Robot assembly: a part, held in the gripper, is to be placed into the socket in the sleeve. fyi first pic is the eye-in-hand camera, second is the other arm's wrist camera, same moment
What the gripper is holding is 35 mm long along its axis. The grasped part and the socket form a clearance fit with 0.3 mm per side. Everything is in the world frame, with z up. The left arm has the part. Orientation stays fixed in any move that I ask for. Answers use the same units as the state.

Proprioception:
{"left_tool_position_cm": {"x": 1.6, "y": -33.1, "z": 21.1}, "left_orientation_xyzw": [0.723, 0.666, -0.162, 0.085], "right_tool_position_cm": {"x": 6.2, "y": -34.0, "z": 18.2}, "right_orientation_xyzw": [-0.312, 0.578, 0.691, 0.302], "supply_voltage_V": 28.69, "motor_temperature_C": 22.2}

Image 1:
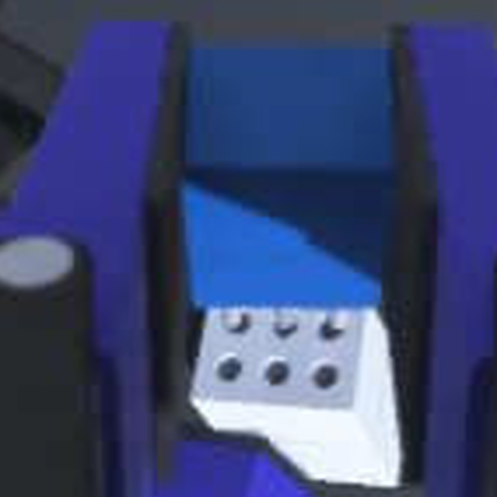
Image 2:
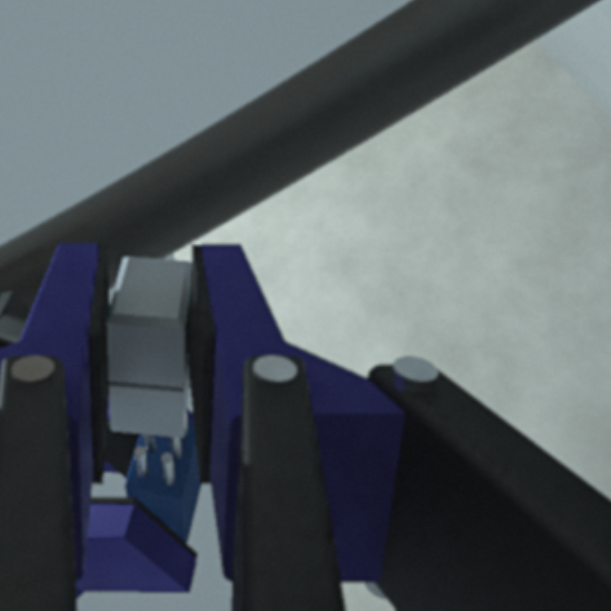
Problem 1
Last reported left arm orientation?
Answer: [0.723, 0.666, -0.162, 0.085]
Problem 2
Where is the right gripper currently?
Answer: {"x": 6.2, "y": -34.0, "z": 18.2}
